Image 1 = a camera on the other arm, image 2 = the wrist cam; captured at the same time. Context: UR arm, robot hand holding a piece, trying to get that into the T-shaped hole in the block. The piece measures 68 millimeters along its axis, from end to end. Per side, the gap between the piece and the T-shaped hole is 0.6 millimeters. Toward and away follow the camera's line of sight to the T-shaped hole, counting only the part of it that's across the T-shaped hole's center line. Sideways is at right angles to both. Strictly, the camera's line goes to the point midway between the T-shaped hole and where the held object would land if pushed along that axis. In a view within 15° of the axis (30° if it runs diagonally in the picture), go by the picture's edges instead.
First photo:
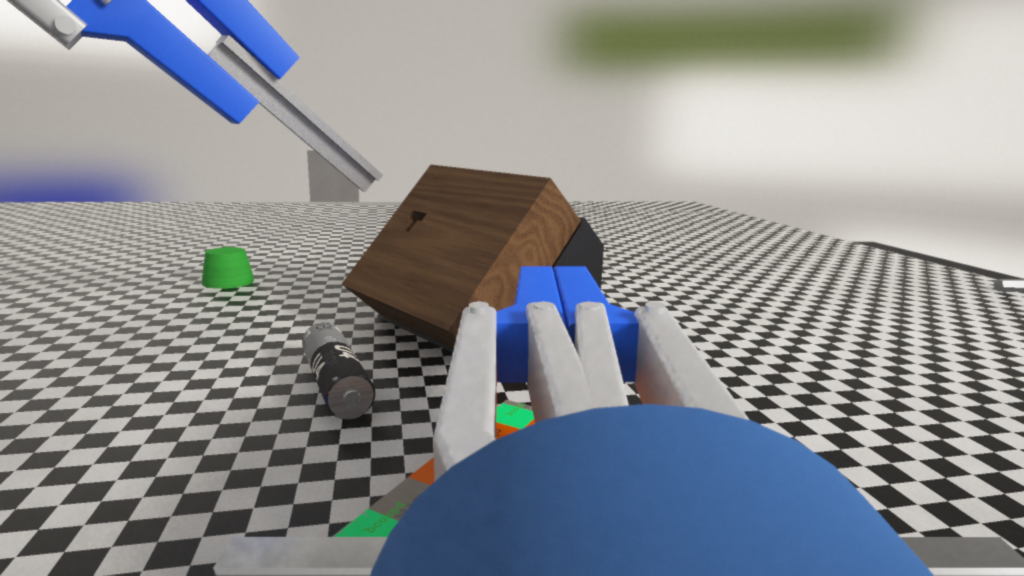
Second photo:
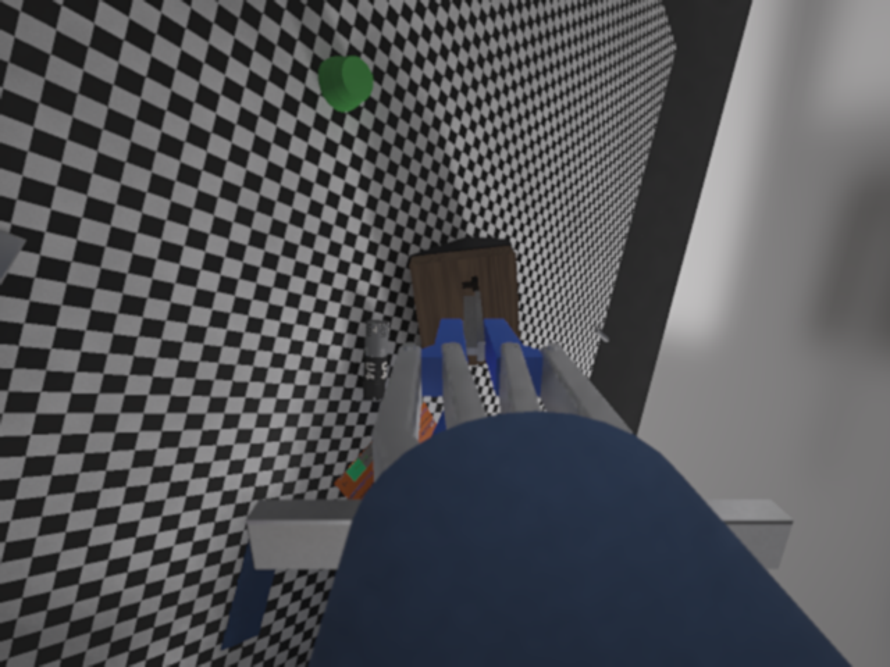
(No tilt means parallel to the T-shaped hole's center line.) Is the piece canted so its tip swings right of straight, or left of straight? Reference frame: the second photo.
Right

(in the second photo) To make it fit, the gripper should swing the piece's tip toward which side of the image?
Left

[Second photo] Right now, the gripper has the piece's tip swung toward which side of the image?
Right

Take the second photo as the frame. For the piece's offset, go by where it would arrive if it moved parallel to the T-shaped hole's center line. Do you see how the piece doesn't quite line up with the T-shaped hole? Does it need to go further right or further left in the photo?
It needs to go further right.

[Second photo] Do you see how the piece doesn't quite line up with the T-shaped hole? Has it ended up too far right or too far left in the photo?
It's ended up too far left.

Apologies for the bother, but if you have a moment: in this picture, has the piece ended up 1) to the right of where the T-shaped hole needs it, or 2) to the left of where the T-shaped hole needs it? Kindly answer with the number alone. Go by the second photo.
2

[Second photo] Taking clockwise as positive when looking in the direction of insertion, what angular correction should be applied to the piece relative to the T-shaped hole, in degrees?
-6°
